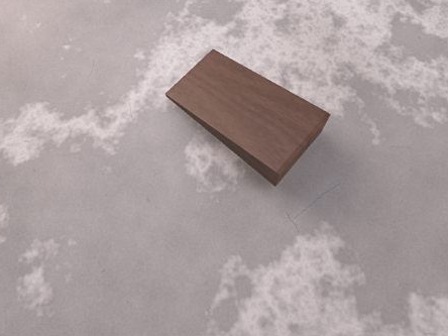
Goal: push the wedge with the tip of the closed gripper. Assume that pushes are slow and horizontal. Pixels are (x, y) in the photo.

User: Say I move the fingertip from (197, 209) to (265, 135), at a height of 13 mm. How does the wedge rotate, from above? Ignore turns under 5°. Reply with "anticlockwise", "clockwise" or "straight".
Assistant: anticlockwise
